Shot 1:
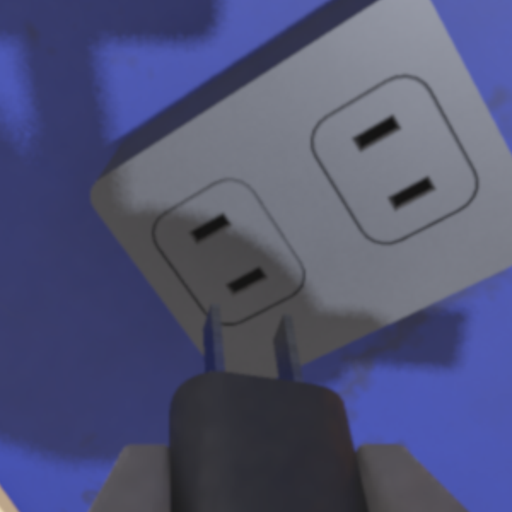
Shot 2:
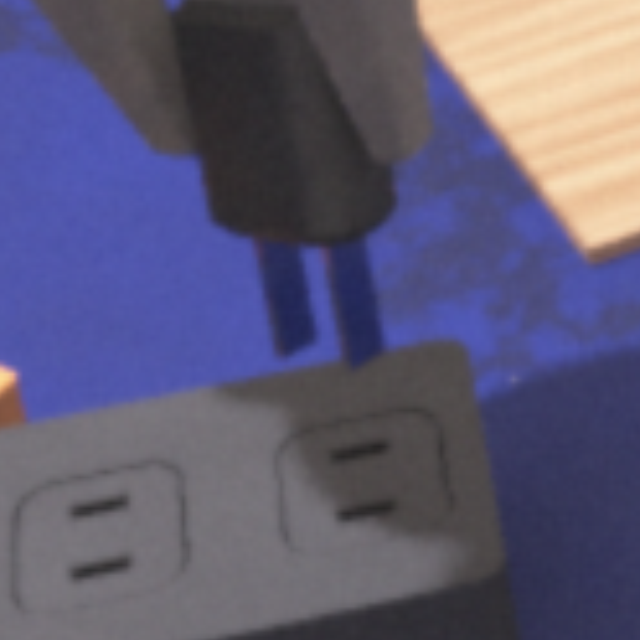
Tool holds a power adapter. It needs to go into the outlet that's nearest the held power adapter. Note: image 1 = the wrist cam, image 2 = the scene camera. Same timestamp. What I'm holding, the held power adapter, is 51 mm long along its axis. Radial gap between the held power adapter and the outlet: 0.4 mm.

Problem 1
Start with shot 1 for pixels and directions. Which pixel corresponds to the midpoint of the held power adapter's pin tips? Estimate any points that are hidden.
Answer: [246, 320]
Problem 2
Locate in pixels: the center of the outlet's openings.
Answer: [228, 255]
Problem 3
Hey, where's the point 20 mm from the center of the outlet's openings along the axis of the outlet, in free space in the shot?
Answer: [218, 305]
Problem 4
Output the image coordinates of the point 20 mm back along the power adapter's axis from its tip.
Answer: [256, 408]
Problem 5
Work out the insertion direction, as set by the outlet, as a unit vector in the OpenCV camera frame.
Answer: [0.15, -0.47, 0.87]
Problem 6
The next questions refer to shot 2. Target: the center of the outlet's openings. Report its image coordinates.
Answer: [362, 479]
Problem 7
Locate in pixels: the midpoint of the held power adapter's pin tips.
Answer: [331, 356]
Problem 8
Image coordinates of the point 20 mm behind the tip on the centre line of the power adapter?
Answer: [304, 215]
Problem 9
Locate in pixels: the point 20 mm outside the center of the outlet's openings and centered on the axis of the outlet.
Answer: [338, 360]
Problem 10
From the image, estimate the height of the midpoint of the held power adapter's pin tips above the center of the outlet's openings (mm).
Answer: 16.2
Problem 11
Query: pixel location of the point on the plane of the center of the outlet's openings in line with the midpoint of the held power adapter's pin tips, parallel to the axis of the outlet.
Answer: [350, 451]
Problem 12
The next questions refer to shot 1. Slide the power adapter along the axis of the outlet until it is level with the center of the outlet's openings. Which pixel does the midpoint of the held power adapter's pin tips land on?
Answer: [252, 279]
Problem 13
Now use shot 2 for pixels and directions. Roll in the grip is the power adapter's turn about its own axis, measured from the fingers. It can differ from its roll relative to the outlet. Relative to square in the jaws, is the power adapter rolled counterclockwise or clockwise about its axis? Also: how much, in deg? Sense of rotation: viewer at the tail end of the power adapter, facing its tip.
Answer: 12° clockwise
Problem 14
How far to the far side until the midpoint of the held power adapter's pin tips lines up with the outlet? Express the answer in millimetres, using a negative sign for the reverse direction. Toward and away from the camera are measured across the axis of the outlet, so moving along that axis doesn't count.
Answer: -6.5
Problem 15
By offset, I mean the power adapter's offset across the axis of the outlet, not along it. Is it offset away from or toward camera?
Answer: Away
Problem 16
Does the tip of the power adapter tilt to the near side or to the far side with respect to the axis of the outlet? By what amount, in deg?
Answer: 16° to the near side
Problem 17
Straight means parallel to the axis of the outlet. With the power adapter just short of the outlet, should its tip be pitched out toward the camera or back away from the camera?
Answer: Back away from the camera
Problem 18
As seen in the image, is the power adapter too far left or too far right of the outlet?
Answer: Too far left
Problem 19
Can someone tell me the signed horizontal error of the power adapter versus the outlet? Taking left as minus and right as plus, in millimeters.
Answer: -0.8 mm
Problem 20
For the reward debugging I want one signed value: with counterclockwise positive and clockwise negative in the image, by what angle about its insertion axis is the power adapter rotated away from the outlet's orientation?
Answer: 43°
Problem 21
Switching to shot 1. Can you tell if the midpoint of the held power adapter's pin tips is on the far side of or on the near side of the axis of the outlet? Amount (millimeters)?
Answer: 4.2 mm to the far side
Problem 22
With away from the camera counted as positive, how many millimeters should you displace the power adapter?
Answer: -4.2 mm
